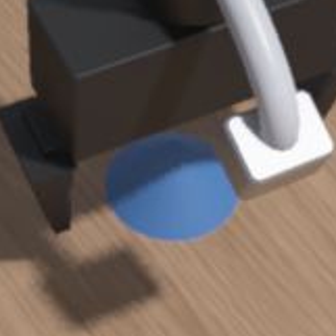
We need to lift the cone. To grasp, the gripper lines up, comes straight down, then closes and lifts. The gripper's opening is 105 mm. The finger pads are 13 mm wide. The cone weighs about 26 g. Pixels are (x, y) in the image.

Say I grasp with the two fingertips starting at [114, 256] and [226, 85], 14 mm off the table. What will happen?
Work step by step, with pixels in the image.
Way in: clear.
The fingers overlap it by 13 mm from their tips.
They meet a corner or a slope.
That's too steep for friction to hold.
Answer: It slips out of the fingers as they lift.
